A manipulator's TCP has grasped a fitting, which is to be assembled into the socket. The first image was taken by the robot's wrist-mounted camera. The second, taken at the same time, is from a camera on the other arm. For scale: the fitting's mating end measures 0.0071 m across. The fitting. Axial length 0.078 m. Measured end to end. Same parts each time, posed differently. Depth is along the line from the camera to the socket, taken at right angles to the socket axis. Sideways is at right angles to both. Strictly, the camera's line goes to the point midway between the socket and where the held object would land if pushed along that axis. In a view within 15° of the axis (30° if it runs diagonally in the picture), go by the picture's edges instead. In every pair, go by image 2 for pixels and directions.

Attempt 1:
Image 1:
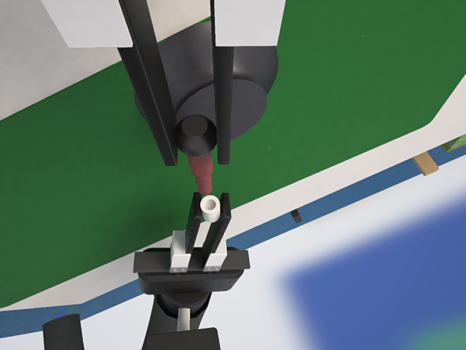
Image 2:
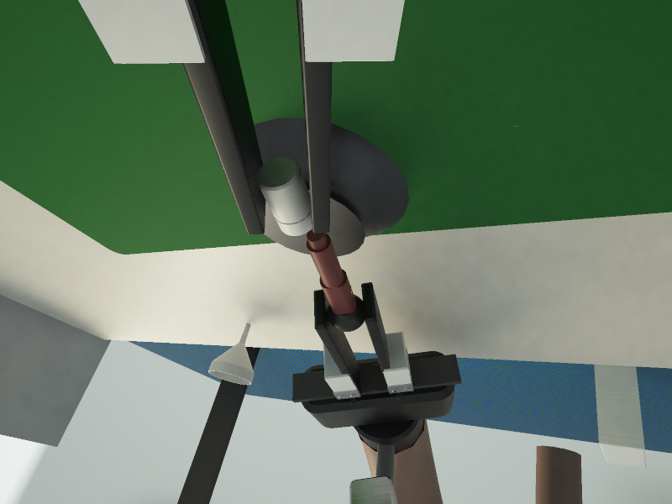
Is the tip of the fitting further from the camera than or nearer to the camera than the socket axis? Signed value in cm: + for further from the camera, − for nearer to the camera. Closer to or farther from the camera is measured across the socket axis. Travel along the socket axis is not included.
+0.3

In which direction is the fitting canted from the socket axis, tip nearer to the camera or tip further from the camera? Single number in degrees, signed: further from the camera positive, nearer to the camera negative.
0.0

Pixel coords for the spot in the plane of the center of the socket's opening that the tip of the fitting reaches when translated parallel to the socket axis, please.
(305, 209)

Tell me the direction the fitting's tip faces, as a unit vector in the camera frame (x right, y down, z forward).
[-0.20, -0.55, -0.81]

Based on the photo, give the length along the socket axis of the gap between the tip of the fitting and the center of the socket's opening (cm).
1.5 cm

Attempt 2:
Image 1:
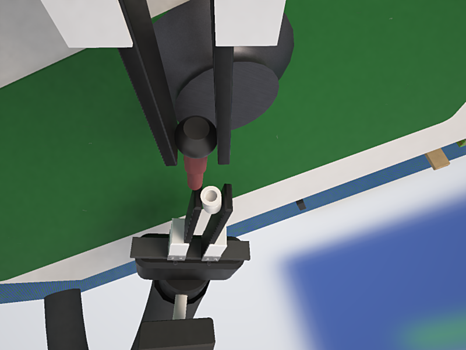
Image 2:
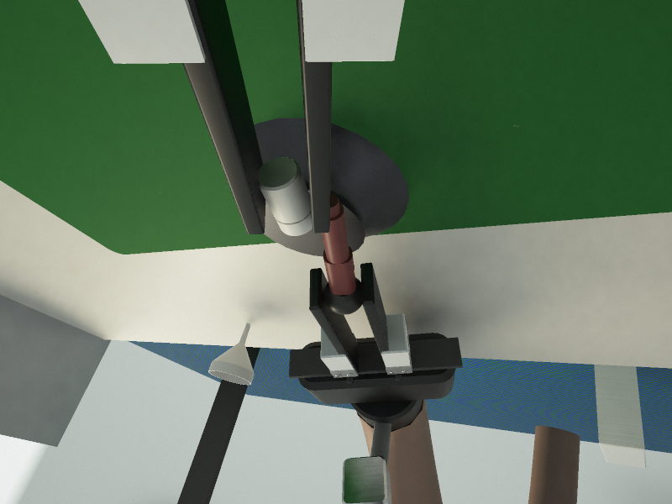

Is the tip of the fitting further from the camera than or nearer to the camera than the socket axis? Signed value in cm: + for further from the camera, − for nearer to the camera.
+0.4

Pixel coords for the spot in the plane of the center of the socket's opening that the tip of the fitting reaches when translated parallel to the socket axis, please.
(328, 199)

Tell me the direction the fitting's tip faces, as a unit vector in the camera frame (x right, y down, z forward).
[-0.10, -0.56, -0.82]

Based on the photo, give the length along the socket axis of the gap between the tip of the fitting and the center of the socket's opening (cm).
0.0 cm

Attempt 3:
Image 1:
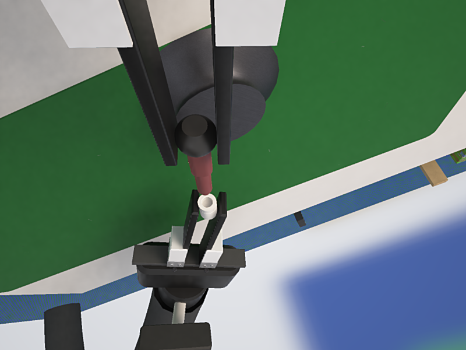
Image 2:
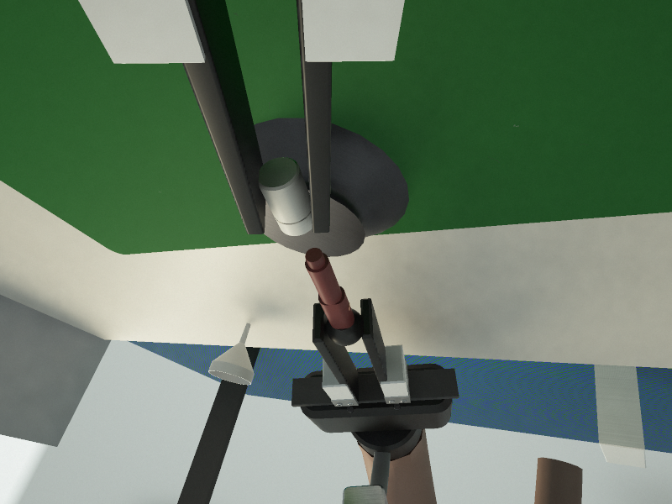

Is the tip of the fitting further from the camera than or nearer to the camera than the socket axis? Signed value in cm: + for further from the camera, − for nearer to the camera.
0.0

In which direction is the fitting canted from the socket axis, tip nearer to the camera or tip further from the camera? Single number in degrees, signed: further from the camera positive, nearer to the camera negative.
0.0

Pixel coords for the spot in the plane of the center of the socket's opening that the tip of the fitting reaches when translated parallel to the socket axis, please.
(298, 219)

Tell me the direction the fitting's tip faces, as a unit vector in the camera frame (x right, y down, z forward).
[-0.20, -0.55, -0.81]

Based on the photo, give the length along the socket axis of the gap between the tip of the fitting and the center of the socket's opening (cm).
2.3 cm

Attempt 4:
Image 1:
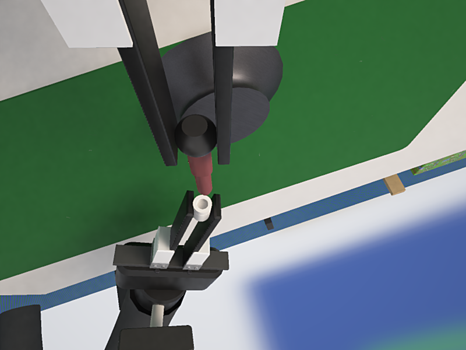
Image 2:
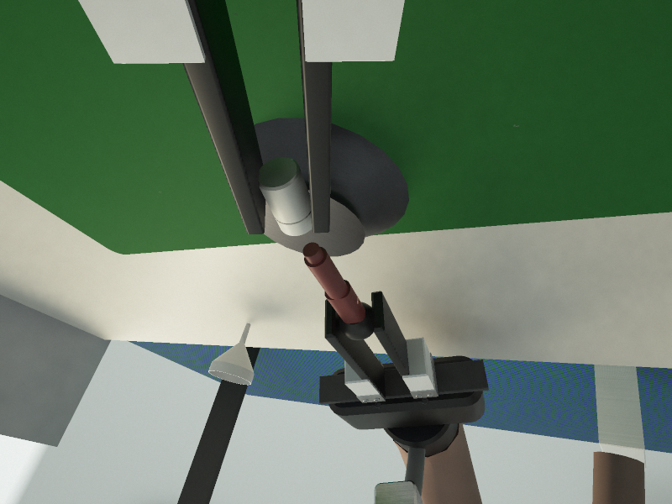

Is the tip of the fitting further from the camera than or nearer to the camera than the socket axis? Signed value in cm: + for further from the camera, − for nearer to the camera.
+0.2

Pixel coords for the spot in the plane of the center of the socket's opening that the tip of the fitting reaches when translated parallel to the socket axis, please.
(295, 216)

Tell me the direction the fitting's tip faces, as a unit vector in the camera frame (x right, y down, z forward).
[-0.31, -0.53, -0.79]

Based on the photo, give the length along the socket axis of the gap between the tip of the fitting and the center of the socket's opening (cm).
2.1 cm

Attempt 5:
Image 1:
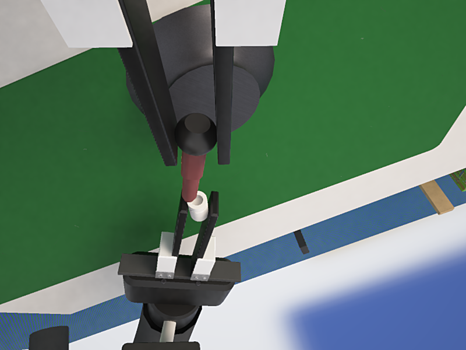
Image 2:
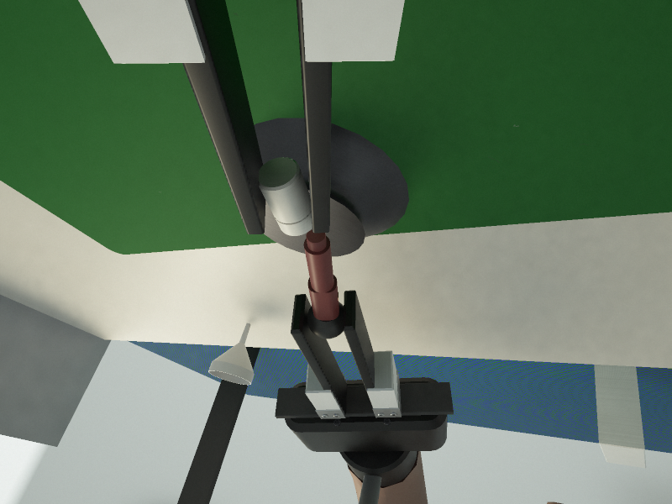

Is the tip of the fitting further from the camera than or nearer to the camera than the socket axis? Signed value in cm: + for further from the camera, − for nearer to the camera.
-0.3

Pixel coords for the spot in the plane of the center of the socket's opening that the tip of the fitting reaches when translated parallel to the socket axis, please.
(310, 222)

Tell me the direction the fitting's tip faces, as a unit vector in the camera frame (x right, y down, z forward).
[-0.04, -0.56, -0.83]

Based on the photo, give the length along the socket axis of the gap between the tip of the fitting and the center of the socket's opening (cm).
0.7 cm

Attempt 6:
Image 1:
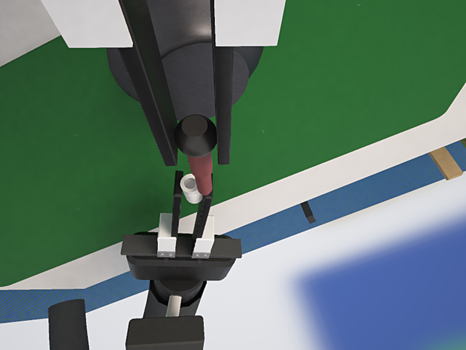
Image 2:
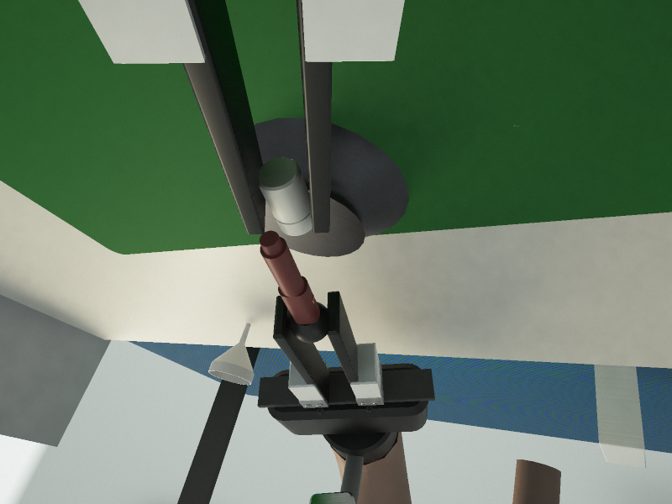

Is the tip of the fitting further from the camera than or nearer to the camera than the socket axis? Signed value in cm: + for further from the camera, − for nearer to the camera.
-0.2

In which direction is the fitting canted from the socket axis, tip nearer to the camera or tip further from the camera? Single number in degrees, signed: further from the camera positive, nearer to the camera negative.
-1.1

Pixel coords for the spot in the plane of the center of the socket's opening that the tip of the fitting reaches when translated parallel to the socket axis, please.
(268, 238)

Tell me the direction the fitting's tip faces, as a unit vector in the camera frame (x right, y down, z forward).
[-0.16, -0.55, -0.82]

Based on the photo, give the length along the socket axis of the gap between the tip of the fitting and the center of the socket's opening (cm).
0.0 cm
